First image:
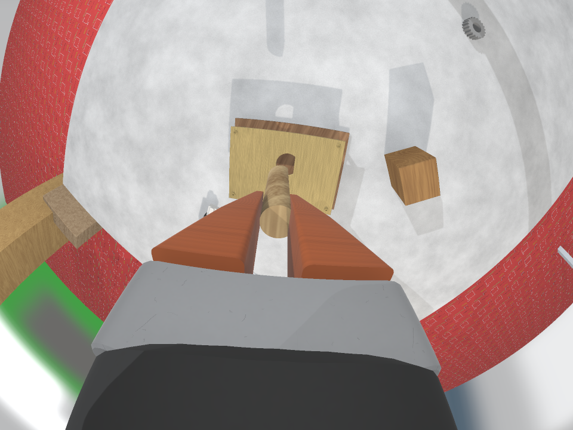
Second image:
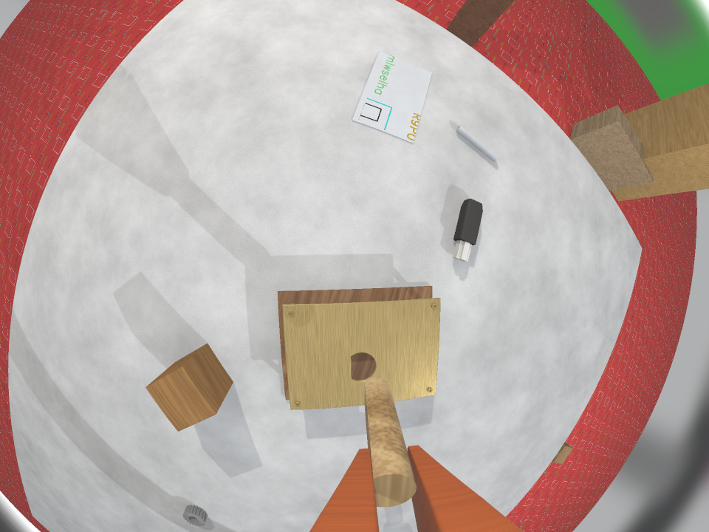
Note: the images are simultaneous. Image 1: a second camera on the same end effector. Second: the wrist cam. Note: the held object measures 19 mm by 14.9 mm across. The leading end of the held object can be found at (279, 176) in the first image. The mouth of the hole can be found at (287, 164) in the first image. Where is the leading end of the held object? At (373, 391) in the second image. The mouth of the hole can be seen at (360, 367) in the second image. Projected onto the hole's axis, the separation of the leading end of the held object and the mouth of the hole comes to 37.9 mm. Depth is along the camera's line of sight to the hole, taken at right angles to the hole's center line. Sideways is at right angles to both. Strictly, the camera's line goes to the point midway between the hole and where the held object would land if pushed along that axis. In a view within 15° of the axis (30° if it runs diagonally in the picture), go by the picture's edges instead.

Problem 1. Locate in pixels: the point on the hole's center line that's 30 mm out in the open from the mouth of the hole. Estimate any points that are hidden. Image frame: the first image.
(281, 173)
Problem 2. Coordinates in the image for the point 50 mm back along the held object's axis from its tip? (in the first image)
(279, 201)
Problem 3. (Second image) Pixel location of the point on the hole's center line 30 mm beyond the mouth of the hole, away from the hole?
(370, 385)
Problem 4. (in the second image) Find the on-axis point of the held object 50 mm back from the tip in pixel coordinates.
(382, 447)
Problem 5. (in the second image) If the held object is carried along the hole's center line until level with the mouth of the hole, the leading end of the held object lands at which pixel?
(361, 367)
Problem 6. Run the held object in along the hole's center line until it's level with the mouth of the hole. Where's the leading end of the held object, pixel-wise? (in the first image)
(286, 164)
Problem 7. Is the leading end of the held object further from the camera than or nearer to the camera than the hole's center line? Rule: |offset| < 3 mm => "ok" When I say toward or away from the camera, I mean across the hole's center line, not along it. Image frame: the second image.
ok
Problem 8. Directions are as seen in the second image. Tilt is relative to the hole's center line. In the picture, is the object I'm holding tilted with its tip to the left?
No
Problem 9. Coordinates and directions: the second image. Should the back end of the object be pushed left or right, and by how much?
Right, 9°
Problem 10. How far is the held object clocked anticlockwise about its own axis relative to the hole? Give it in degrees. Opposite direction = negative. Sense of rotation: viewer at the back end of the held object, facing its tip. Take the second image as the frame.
0
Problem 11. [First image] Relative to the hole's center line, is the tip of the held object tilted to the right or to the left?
Left
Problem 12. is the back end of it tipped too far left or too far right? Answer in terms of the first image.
right
